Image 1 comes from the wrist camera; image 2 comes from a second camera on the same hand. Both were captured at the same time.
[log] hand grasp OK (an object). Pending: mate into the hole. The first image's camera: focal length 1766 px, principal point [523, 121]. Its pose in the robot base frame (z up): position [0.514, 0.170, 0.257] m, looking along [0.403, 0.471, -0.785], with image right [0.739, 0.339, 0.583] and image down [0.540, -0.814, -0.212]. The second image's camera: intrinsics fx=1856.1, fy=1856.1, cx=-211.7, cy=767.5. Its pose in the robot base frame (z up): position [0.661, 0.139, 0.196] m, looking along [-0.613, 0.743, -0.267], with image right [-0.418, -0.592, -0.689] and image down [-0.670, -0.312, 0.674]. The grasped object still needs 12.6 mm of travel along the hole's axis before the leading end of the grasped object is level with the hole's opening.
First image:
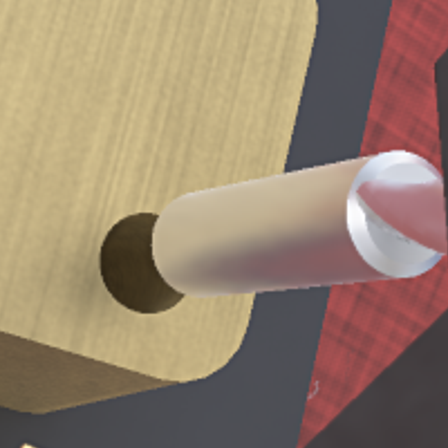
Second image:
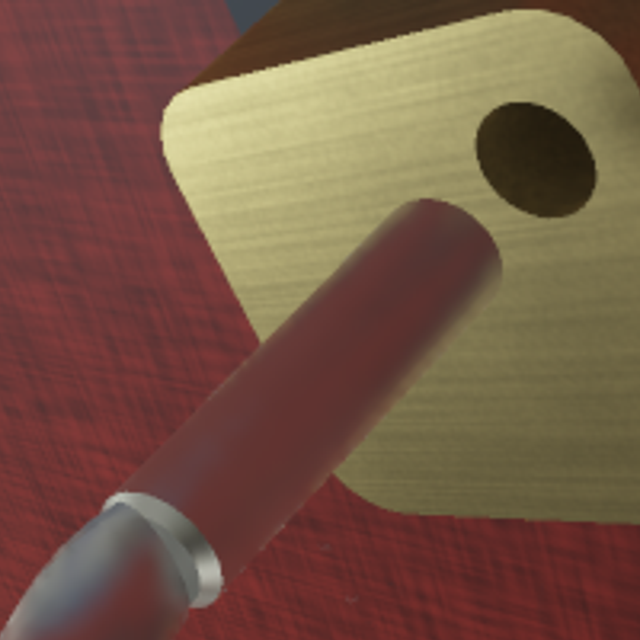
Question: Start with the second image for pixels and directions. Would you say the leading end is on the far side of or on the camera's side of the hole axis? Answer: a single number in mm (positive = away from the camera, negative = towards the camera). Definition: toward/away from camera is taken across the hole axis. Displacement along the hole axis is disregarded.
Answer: 0.0
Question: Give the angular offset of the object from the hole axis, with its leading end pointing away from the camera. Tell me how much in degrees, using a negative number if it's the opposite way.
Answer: 5
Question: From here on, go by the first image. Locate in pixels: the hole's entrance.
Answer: [147, 263]
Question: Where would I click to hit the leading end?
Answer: [196, 245]
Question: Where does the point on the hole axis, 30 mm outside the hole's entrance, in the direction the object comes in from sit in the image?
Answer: [273, 218]
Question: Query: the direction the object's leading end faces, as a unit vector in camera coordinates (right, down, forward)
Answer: [-0.59, 0.12, 0.80]
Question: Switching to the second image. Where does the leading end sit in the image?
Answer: [447, 250]
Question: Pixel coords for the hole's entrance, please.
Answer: [534, 161]
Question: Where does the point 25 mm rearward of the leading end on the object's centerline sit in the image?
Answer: [278, 427]
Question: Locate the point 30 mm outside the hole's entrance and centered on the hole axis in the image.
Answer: [320, 376]
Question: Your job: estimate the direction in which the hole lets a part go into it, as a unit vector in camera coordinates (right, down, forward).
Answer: [0.69, -0.67, 0.27]
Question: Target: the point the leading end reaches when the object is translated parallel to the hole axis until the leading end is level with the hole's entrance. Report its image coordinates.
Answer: [535, 162]
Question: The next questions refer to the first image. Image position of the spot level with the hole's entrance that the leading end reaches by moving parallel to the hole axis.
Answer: [146, 263]
